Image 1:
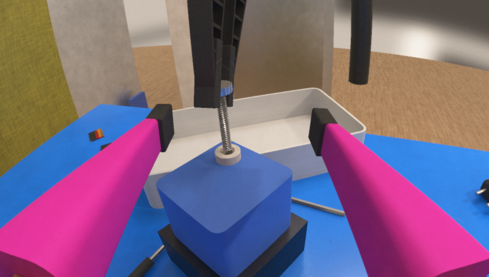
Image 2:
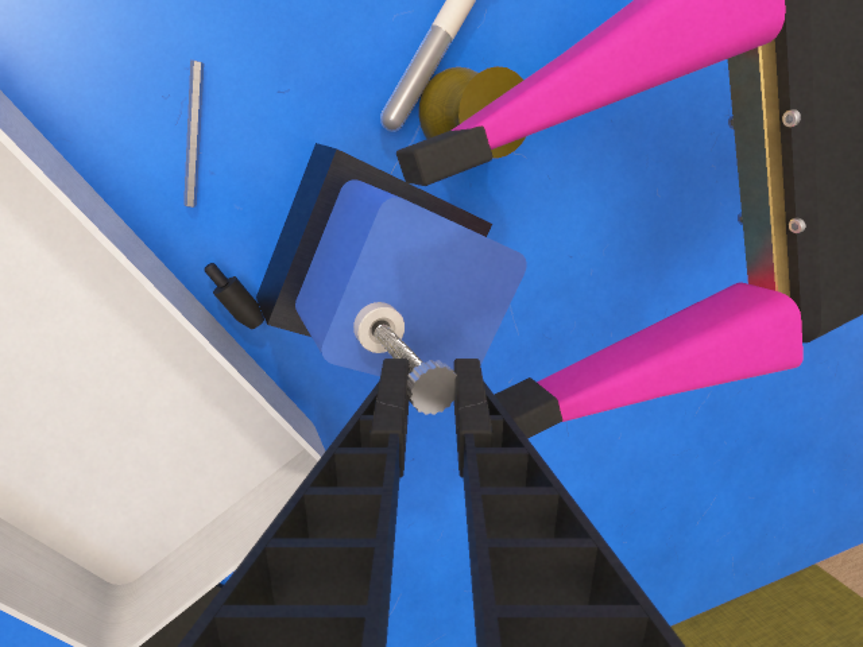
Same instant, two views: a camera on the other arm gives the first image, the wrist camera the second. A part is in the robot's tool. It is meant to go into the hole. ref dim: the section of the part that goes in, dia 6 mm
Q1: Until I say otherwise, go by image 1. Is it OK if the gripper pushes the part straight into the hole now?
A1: Yes. It's lined up and straight, so slide it straight in.
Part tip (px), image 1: (227, 148)
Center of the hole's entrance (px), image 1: (227, 150)
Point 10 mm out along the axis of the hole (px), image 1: (225, 137)
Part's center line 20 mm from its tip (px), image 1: (223, 121)
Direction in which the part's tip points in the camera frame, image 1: [0.07, 0.85, 0.53]
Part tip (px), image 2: (382, 332)
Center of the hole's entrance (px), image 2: (382, 330)
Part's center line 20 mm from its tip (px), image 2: (403, 355)
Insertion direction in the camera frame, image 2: [-0.40, -0.35, 0.85]
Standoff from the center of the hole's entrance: 1 mm
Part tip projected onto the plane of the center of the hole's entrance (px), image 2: (381, 331)
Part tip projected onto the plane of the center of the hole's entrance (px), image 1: (227, 150)
